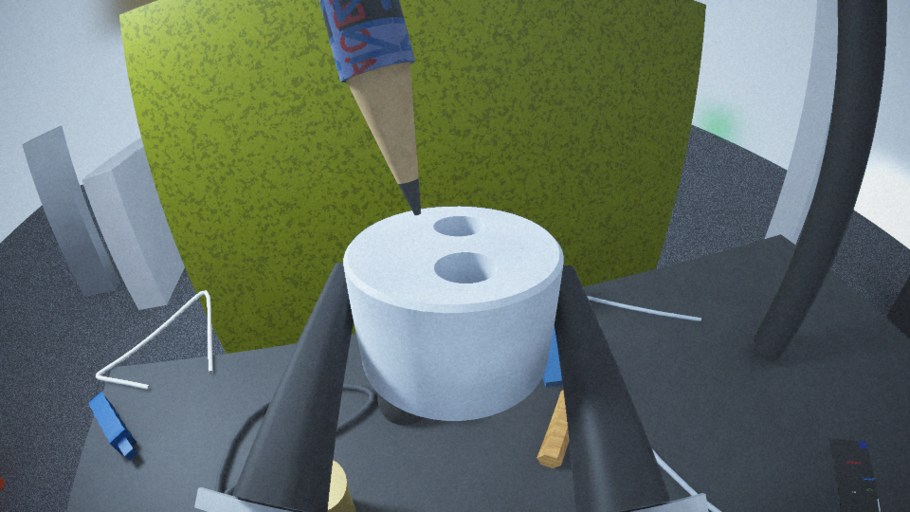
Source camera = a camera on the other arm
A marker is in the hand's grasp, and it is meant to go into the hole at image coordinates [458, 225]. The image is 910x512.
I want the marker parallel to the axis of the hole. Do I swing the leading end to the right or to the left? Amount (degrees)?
13° left
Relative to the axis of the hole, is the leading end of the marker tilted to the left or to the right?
right
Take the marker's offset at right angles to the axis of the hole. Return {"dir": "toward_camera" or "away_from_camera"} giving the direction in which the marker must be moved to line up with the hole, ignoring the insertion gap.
{"dir": "away_from_camera"}
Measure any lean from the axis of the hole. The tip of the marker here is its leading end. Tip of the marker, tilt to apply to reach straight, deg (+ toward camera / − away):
-3°
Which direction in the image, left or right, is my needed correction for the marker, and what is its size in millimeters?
Right, 9.0 mm
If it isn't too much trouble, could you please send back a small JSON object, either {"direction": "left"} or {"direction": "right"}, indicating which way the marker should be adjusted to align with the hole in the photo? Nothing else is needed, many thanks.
{"direction": "right"}
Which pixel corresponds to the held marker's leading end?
[417, 214]
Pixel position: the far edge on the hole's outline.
[457, 216]
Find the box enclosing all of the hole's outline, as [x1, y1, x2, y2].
[433, 216, 484, 236]
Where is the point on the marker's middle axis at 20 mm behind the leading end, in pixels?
[387, 104]
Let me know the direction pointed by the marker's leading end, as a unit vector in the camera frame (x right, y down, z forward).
[0.23, 0.88, 0.41]
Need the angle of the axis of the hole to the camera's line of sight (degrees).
67
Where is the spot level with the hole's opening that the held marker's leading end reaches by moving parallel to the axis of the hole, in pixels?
[423, 304]
